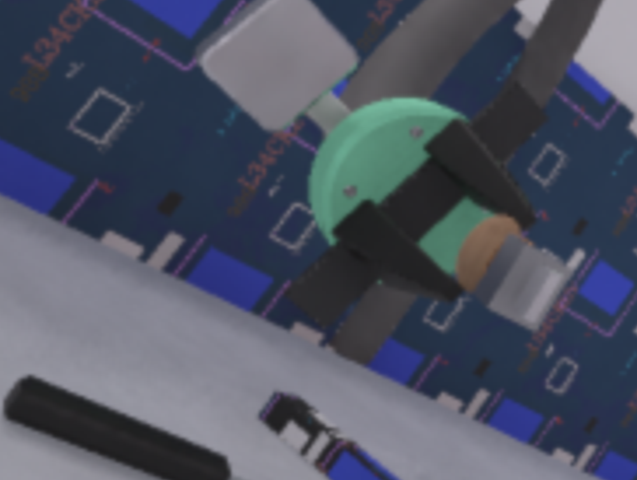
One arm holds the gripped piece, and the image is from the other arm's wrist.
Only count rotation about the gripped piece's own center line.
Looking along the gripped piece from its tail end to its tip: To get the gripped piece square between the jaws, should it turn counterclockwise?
yes

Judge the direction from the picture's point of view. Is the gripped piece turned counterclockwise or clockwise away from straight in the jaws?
counterclockwise

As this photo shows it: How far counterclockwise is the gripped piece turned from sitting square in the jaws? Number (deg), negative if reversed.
16
